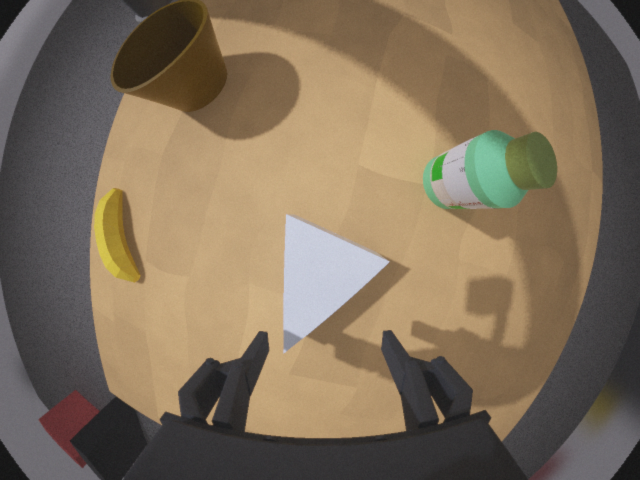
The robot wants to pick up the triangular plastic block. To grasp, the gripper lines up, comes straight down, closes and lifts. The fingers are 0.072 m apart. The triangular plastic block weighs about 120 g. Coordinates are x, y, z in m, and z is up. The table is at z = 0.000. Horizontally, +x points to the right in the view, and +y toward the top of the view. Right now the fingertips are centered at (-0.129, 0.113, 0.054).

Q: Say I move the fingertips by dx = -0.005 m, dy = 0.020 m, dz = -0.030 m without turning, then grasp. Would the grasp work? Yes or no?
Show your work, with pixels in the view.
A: Open fingertips: (268, 296) and (367, 296)
Their height above the table: 0.024 m
Way in: clear.
The fingers overlap it by 0.016 m from their tips.
Width at the pads: 0.045 m
Once gripped, the pads press on it about 20° from head-on.
Weight: about 120 g
Center of mass: (319, 273), 0.017 m horizontally from the middle of where it's gripped
The pads can hold that.
Answer: Yes

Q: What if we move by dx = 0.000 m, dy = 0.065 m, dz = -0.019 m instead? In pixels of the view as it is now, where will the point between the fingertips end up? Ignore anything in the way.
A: (325, 236)

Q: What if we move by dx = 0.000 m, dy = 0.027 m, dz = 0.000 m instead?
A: (325, 303)

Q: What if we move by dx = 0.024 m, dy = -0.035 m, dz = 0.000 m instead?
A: (360, 383)

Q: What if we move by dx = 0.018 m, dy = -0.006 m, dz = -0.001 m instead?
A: (353, 349)

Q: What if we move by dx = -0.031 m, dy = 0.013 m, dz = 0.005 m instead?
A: (273, 327)

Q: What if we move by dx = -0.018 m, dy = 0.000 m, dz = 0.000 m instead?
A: (295, 342)
